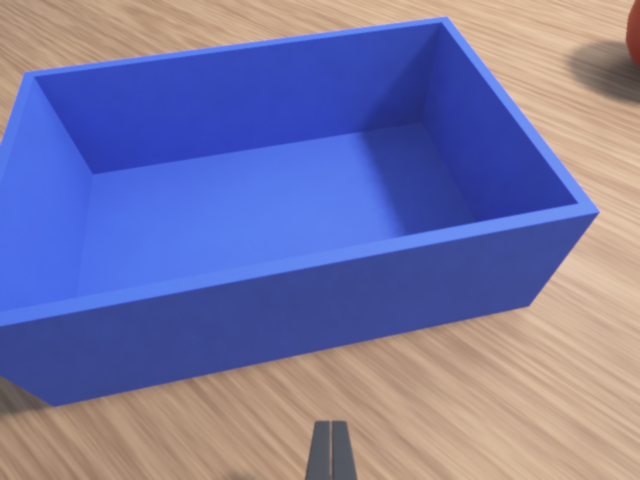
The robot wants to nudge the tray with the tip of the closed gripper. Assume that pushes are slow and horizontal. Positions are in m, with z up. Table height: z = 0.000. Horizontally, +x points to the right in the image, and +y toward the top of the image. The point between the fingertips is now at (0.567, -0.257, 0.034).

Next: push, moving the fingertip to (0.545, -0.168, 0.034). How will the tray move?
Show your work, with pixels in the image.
The push goes from (330, 428) to (269, 172).
In the image, it goes mostly up.
The center of mass is at (276, 201). Projected to the push's height, it's at (272, 174).
The push's line passes through the center of mass.
Pushing up, through the center of mass, slides it with almost no turn.
Answer: It slides along with almost no turn.
